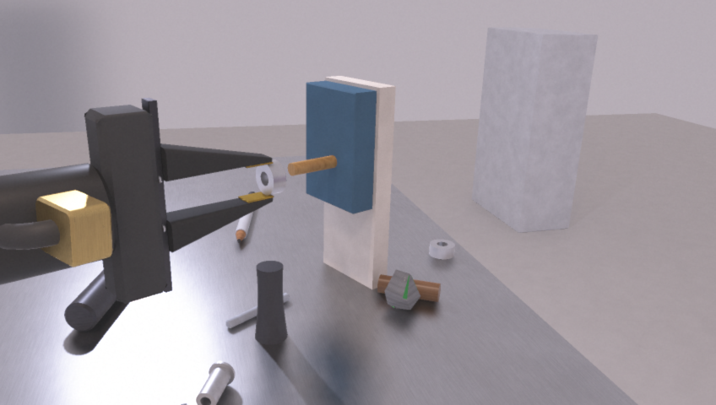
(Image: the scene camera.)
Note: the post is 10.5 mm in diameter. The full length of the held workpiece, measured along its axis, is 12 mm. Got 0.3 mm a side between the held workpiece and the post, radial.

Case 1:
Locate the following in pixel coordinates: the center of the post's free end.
(291, 169)
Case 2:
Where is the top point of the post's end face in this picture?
(290, 163)
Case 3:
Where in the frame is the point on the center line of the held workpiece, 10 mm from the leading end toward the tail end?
(266, 178)
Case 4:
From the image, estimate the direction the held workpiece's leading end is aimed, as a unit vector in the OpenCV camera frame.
[0.76, -0.19, 0.62]
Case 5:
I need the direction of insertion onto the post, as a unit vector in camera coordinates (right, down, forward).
[0.76, -0.19, 0.62]
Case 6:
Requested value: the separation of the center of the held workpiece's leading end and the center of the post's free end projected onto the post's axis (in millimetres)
18.8 mm
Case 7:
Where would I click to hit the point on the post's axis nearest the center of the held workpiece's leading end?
(271, 173)
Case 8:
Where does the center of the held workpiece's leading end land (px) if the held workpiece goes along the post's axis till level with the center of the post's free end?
(297, 172)
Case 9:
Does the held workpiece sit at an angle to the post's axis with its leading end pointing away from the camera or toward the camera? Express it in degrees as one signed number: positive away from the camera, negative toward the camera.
0.0
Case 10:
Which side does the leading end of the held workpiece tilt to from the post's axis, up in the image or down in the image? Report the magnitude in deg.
0.0 deg
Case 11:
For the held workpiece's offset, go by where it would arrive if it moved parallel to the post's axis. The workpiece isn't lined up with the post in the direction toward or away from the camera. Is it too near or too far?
Too near
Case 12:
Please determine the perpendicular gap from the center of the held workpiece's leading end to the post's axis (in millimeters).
8.6 mm
